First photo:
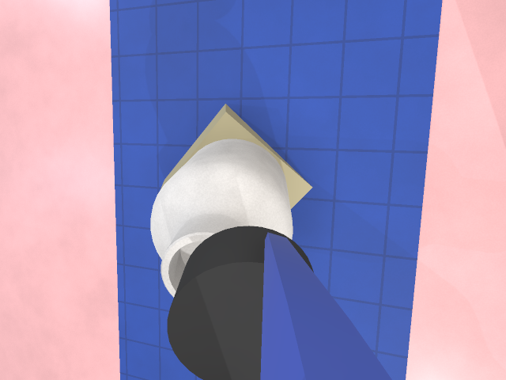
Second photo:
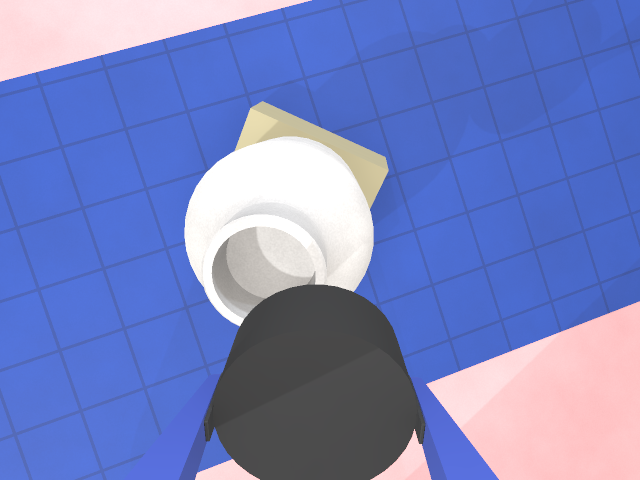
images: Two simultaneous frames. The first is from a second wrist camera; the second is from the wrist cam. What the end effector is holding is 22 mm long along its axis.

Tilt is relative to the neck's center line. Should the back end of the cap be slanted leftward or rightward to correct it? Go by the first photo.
It should be slanted leftward.
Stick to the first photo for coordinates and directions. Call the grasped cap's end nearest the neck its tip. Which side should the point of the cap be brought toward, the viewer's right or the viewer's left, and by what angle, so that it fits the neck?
The viewer's right, 3°
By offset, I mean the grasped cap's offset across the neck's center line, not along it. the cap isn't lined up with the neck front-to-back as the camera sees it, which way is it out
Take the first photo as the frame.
forward, toward the camera
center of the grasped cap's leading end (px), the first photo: (248, 284)
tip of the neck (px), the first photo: (206, 275)
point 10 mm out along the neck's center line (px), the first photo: (201, 290)
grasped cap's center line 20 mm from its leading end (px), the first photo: (247, 327)
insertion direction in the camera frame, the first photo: [0.05, -0.33, 0.94]
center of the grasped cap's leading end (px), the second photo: (316, 358)
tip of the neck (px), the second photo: (263, 276)
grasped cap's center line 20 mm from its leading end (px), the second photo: (315, 412)
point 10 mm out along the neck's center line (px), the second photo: (258, 289)
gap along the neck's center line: 21.9 mm
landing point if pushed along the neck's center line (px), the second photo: (317, 320)
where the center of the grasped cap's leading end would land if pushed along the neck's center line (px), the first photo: (252, 252)
